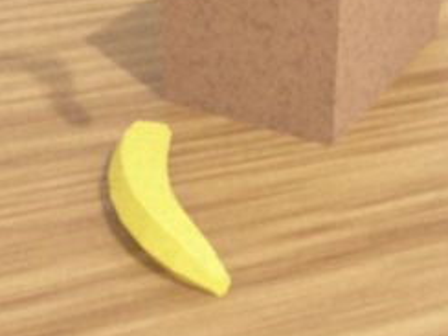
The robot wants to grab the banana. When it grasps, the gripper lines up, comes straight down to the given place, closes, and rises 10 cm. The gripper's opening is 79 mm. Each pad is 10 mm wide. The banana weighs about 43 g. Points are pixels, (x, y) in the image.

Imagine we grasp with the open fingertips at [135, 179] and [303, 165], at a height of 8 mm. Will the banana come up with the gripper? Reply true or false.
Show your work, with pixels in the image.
Way in: a finger hits the banana at [132, 160].
Answer: false
